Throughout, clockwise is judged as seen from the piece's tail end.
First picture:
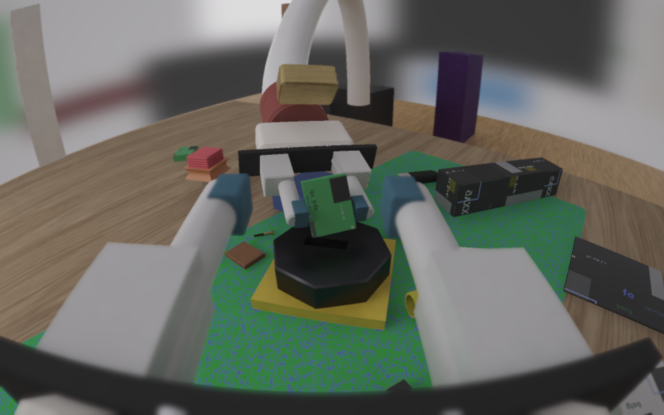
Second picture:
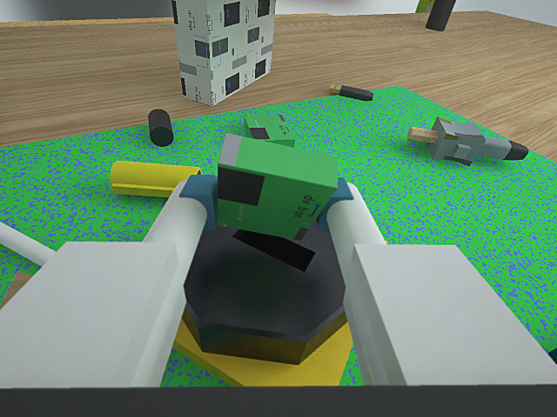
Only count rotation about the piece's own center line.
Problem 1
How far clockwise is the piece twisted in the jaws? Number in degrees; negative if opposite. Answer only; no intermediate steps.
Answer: 7
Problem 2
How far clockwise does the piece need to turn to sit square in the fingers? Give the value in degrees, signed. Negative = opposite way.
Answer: -7
